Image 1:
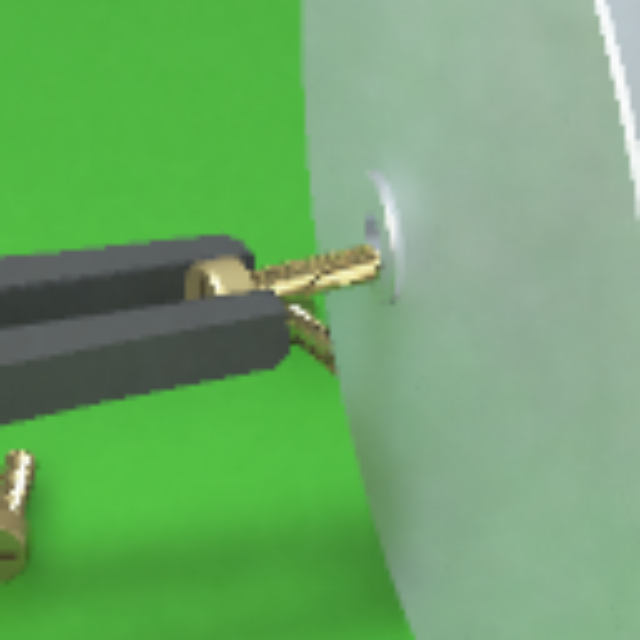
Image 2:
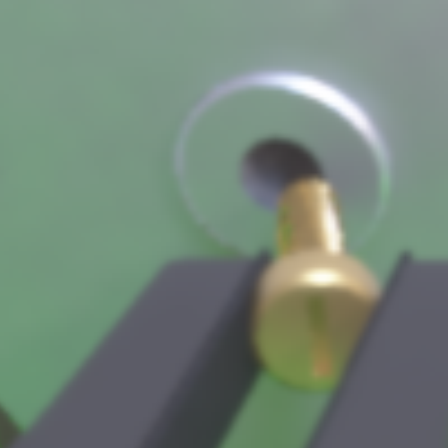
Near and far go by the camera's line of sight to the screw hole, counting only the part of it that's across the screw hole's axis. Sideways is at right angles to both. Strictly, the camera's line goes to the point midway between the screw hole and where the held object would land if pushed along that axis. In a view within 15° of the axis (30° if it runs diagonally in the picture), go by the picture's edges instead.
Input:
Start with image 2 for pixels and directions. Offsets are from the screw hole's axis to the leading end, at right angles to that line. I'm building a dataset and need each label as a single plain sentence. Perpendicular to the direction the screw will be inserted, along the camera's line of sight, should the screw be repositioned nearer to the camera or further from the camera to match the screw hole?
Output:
It should be repositioned nearer to the camera.
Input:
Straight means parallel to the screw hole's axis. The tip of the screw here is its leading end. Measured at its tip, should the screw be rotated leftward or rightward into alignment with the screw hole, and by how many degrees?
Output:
Rightward, 11.7°
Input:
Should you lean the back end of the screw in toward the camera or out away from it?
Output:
away
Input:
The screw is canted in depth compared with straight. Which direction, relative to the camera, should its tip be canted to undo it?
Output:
Toward the camera
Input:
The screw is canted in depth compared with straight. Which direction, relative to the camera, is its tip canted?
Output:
Away from the camera
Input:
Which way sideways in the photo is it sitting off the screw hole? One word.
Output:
right
